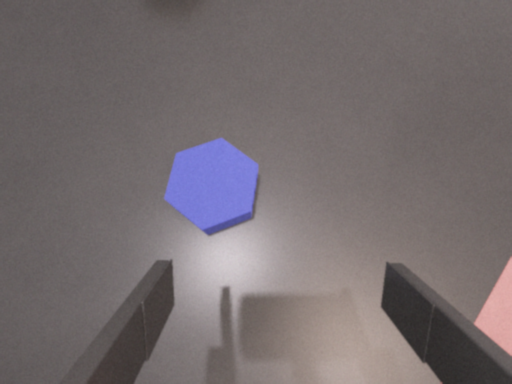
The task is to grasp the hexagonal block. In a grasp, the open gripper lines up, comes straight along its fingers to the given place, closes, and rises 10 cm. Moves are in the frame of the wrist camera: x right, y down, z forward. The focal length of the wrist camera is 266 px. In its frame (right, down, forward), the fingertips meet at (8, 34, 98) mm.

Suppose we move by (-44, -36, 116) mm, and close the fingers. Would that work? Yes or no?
Yes
